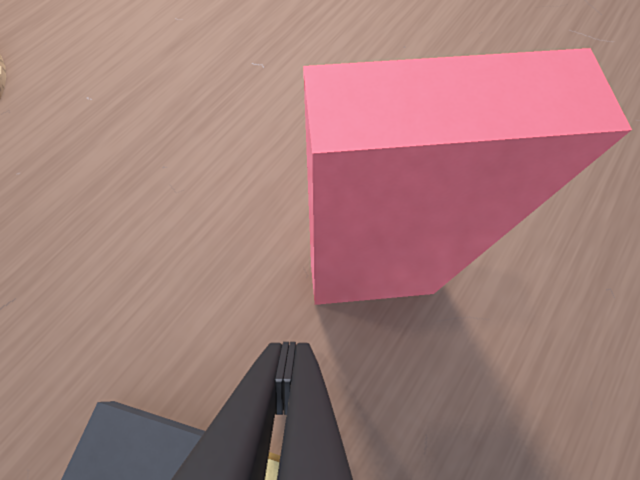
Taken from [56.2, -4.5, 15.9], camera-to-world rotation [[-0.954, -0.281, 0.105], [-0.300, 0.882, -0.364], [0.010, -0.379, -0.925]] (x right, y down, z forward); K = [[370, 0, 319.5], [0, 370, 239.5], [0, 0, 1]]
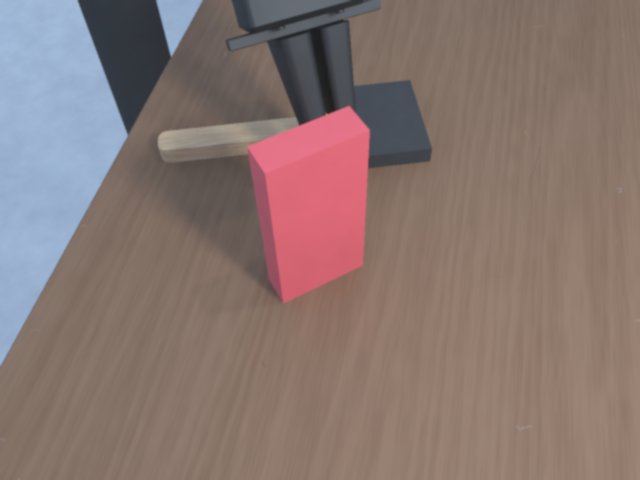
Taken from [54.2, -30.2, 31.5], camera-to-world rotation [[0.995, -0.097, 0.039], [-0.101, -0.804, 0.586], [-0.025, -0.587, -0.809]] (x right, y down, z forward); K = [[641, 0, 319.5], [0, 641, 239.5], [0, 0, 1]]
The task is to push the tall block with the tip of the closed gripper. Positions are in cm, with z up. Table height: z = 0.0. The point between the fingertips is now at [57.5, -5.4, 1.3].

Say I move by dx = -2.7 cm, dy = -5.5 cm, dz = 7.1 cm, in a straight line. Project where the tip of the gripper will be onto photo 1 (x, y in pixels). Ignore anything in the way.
[446, 142]

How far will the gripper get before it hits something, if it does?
About 3.9 cm
